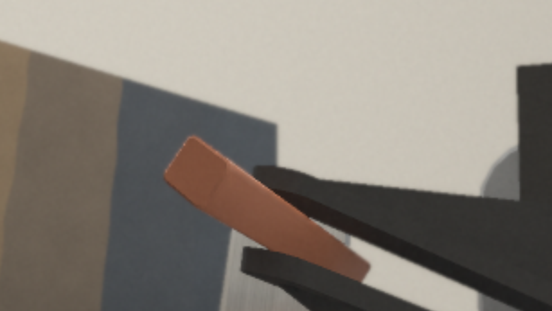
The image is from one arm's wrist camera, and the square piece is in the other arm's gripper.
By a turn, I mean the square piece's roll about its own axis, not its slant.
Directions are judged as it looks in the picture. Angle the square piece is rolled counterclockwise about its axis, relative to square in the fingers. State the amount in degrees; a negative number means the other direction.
-27
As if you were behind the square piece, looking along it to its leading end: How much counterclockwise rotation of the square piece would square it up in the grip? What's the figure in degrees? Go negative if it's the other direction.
-27
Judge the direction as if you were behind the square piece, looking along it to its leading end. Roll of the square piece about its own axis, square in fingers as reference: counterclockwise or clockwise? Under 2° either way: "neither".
Counterclockwise
